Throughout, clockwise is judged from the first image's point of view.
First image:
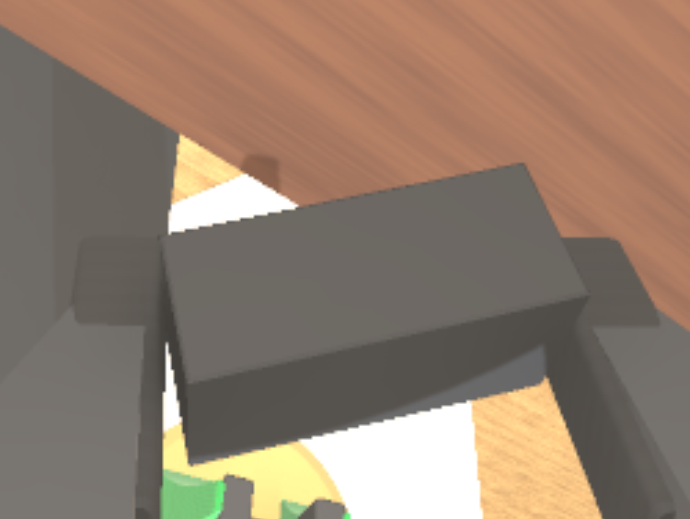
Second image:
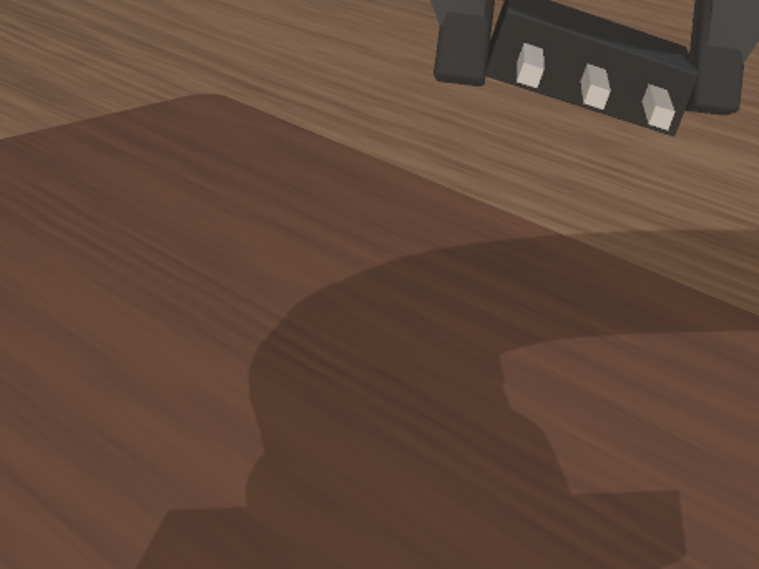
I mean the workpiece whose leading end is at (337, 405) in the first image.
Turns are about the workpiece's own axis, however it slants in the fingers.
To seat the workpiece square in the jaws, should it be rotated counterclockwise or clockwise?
clockwise
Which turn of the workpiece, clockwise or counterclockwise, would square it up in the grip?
clockwise
